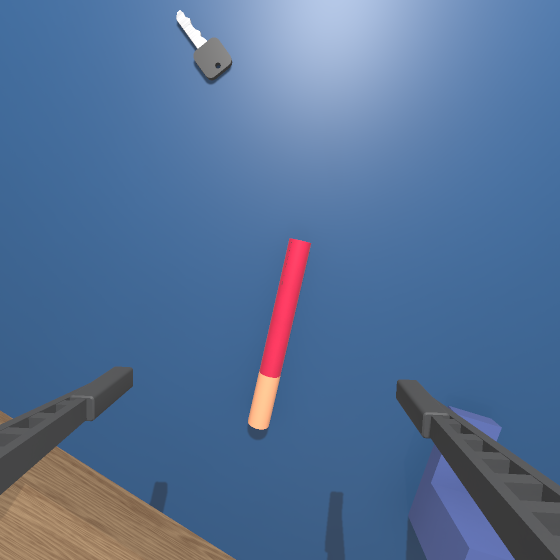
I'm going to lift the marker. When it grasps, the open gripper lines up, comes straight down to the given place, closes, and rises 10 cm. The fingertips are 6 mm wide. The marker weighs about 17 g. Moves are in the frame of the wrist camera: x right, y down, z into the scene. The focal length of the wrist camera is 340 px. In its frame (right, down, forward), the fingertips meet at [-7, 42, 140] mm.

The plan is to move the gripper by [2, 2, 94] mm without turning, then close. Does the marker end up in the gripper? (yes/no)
no

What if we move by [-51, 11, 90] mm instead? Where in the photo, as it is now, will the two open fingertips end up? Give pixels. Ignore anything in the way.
[115, 355] and [273, 362]

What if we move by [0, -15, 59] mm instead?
[176, 323] and [361, 331]

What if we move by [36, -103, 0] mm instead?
[221, 129] and [485, 135]

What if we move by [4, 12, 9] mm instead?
[152, 399] and [398, 410]

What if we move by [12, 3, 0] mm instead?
[163, 383] and [426, 395]

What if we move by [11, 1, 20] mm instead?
[175, 367] and [405, 378]

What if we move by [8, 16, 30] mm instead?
[175, 391] and [392, 401]
